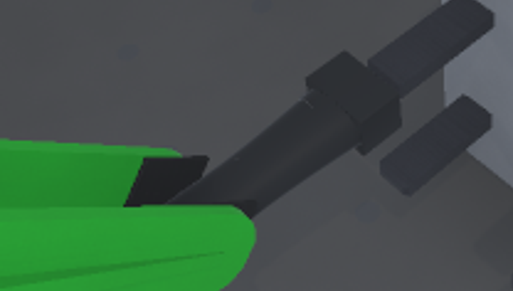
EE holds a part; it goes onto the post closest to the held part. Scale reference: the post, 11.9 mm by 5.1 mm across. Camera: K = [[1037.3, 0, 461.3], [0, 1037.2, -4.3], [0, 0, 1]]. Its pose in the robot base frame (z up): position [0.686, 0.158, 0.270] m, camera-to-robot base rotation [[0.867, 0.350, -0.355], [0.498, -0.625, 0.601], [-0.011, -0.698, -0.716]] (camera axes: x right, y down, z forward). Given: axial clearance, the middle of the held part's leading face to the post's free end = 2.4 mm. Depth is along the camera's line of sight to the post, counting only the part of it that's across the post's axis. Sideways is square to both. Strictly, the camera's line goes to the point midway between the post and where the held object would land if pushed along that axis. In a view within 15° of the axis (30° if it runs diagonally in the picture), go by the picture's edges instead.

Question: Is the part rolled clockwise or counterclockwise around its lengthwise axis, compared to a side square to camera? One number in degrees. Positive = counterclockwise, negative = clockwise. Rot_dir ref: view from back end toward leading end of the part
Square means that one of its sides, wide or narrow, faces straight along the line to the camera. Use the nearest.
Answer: +33

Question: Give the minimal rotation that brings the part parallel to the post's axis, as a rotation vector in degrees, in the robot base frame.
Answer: [0, 0, 0]

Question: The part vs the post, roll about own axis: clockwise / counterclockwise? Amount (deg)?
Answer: 0 degrees
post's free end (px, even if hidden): (380, 82)
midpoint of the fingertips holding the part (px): (214, 220)
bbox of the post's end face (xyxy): [367, 68, 393, 95]
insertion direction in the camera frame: [0.70, -0.52, 0.49]
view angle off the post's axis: 67 degrees
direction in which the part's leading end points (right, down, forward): [0.70, -0.52, 0.49]
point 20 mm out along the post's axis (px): (317, 129)
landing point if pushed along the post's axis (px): (380, 82)
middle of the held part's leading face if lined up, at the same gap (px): (373, 87)
